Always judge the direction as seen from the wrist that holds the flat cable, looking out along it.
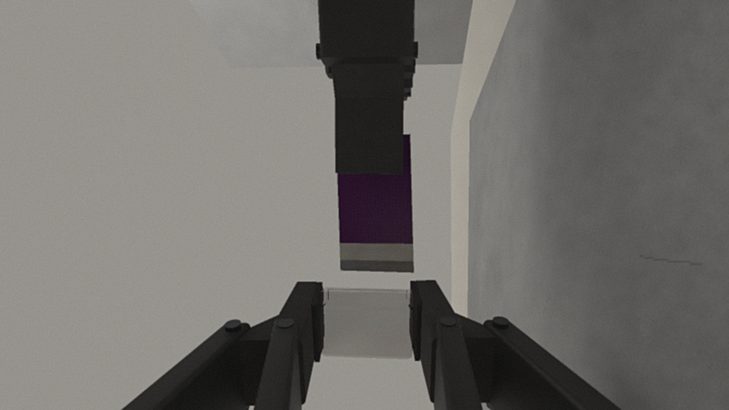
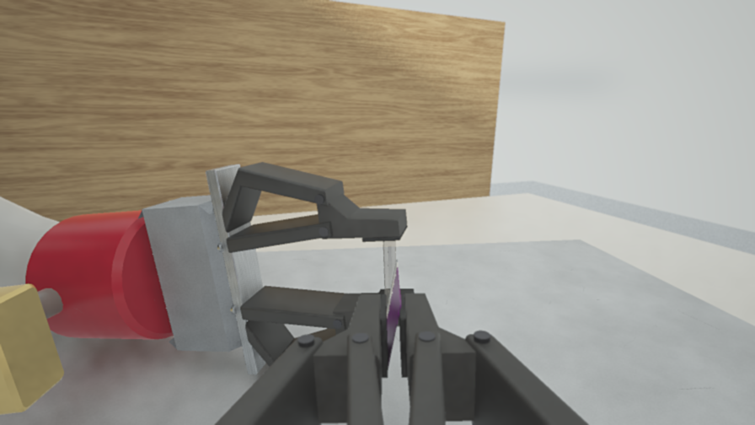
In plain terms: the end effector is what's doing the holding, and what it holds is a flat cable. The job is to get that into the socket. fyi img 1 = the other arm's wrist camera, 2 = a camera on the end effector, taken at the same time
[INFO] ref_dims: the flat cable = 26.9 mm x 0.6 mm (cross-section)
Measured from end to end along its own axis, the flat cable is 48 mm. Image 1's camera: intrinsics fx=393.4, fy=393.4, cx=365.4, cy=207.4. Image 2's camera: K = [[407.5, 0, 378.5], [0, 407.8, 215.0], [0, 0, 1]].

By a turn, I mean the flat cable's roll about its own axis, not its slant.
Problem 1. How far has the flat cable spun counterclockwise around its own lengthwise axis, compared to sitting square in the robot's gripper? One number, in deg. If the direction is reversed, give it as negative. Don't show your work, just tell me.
-11.9
